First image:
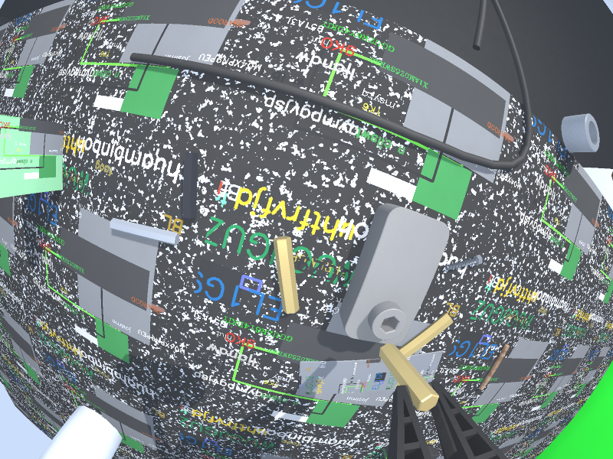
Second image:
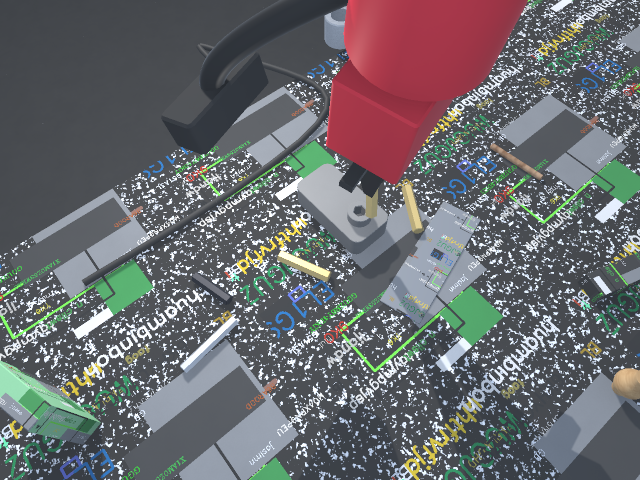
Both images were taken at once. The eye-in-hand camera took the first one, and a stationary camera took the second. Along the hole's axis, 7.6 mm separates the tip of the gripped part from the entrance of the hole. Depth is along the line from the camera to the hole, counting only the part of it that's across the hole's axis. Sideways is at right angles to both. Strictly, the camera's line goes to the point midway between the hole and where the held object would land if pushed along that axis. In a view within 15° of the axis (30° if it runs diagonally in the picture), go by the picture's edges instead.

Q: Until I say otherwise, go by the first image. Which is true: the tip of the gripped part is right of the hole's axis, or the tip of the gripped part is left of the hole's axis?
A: left
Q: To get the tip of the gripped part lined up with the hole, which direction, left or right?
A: right
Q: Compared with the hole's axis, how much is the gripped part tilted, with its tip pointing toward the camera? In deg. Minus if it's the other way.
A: -3
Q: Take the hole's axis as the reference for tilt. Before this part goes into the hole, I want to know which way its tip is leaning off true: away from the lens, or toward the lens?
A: Away from the lens
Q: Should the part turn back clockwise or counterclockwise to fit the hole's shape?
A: clockwise
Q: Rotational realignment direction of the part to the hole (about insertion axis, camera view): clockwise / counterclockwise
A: clockwise
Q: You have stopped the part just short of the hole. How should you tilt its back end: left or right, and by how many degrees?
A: Left, 7°
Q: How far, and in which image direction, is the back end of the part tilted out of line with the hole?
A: 7° to the right
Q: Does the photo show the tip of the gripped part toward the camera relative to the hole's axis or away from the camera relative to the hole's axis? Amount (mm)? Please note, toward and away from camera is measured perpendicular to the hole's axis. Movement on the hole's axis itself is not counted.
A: away, 8.1 mm
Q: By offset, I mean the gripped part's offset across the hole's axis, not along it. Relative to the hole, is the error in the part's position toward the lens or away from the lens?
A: Away from the lens
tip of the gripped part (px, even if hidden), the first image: (386, 350)
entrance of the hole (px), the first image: (389, 325)
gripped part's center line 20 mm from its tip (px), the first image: (402, 370)
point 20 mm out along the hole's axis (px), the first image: (402, 346)
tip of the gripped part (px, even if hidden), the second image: (371, 214)
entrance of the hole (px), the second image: (359, 210)
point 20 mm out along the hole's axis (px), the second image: (361, 196)
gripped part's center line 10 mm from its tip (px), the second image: (371, 205)
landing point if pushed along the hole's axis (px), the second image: (370, 219)
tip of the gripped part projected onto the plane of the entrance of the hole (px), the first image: (382, 342)
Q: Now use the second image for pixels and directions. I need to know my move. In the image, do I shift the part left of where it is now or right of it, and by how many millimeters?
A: Left of it, 9.1 mm
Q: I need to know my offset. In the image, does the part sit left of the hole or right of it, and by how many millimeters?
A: Right of it, 9.1 mm
